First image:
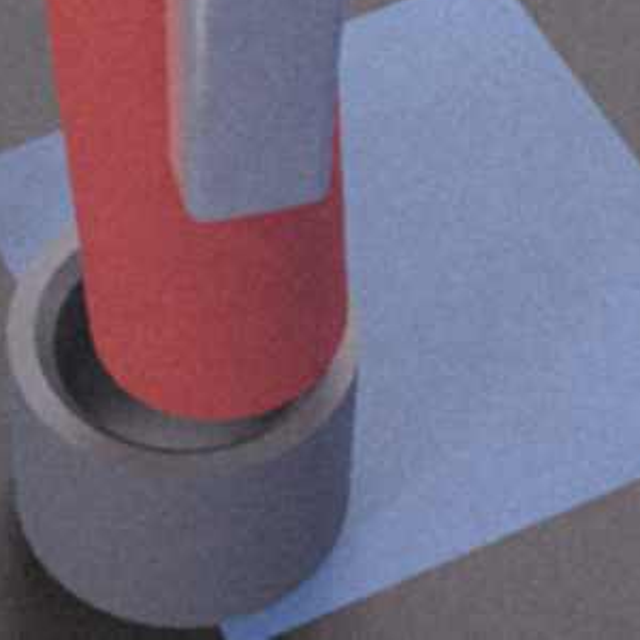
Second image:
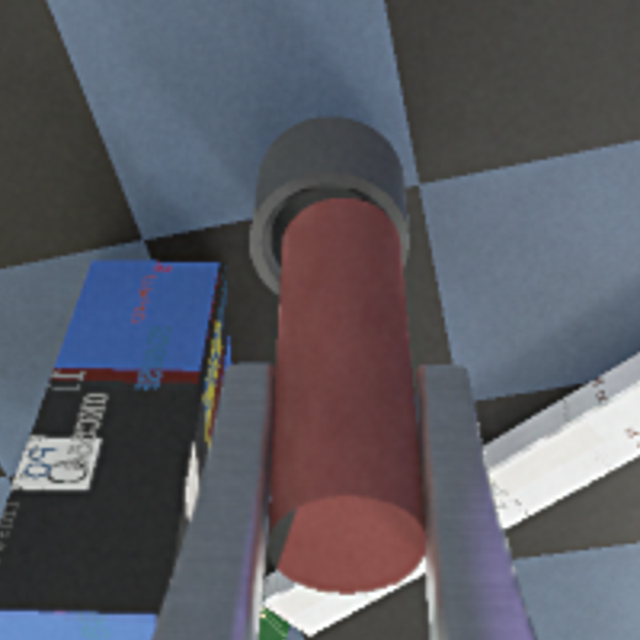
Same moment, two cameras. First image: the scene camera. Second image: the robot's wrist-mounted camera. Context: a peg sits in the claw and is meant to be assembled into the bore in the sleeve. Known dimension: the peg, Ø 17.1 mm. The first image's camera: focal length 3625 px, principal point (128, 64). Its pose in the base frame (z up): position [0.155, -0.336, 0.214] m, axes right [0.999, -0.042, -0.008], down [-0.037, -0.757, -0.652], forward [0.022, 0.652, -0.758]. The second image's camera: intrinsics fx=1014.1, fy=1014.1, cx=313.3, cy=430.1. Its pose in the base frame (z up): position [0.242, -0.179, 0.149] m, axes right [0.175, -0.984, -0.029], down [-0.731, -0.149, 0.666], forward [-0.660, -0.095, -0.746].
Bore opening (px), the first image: (183, 330)
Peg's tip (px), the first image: (219, 310)
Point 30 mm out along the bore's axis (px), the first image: (185, 35)
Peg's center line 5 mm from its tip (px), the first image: (214, 266)
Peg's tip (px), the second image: (341, 248)
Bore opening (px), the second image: (329, 245)
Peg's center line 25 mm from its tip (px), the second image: (343, 365)
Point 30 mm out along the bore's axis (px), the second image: (324, 371)
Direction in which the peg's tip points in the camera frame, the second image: [0.01, -0.72, 0.70]
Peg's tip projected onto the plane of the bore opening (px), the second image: (341, 234)
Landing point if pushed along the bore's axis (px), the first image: (218, 346)
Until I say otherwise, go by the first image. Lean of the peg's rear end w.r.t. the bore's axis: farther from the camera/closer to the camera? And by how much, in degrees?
2 degrees closer
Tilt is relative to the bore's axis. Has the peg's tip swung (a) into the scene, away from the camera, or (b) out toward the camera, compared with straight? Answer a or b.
a
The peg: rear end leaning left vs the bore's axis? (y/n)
Yes
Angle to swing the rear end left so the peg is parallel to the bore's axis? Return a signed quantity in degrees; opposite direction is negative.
-4
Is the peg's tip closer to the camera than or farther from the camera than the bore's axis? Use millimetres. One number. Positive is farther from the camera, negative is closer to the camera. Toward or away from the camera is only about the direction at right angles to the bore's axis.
-1
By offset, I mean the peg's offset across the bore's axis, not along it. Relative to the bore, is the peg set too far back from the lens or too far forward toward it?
Too far forward toward the lens, 1 mm.
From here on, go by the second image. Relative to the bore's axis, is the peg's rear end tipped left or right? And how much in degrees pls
1 degree right
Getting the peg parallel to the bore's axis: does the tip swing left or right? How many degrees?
1 degree right
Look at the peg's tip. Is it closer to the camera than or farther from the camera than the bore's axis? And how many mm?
2 mm closer
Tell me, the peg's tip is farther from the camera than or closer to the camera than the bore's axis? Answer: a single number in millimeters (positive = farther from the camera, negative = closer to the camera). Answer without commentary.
-2
